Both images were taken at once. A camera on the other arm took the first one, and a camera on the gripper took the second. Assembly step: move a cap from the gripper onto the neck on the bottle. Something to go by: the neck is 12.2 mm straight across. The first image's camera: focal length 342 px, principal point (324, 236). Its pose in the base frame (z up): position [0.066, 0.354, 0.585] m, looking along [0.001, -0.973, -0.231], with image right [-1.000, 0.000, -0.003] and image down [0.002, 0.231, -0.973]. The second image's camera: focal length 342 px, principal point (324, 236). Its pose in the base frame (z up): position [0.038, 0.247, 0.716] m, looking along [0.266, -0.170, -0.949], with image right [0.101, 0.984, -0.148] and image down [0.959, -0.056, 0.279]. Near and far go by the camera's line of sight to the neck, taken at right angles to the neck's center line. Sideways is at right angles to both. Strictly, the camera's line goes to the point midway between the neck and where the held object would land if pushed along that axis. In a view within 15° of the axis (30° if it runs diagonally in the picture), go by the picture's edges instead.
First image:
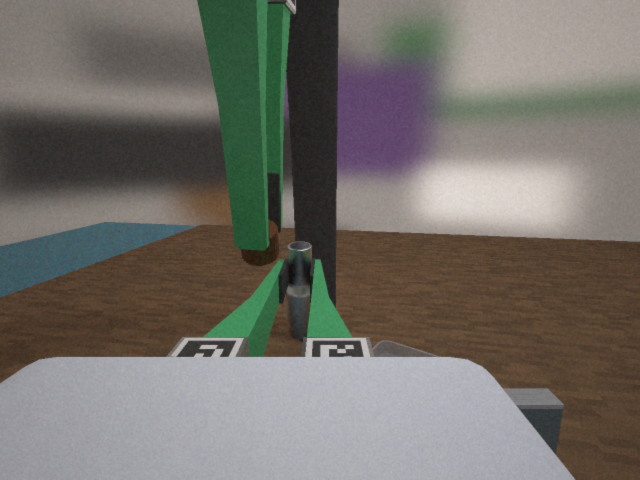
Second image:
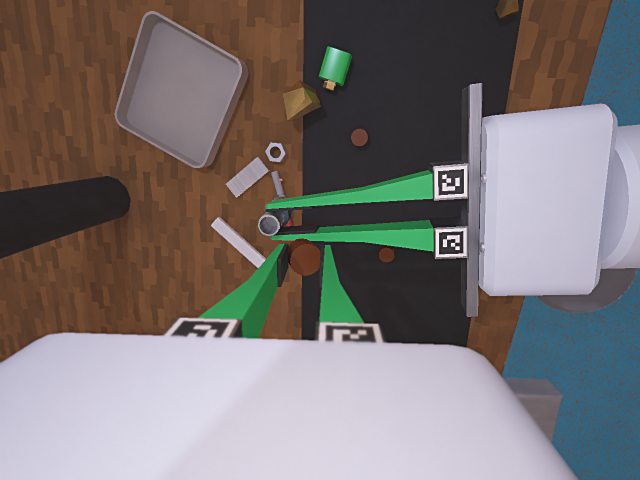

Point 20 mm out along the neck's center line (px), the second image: (261, 235)
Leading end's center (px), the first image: (260, 253)
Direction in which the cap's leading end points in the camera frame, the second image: [-0.27, -0.20, 0.94]
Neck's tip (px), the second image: (268, 225)
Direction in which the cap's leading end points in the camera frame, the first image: [-0.02, 0.79, 0.61]
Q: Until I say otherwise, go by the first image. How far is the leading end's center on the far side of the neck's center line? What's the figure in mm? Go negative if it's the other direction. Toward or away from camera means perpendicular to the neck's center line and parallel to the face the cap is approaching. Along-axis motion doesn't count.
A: -13.7
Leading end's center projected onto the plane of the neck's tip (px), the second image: (301, 251)
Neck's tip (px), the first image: (299, 245)
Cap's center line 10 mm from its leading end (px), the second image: (304, 258)
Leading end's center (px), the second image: (300, 253)
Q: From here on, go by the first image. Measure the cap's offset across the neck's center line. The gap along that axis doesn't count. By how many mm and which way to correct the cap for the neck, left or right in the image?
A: 18.8 mm right
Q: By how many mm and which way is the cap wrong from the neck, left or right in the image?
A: 18.8 mm left
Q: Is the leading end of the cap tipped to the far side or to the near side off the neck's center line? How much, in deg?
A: Far side, 17°
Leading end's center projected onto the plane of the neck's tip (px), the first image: (261, 258)
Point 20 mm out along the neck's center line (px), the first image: (298, 207)
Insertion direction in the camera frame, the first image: [0.00, 0.94, 0.35]
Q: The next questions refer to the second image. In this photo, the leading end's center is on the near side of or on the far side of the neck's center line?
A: Far side
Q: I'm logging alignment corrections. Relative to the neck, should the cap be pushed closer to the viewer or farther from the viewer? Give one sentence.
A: It should be pushed closer to the viewer.
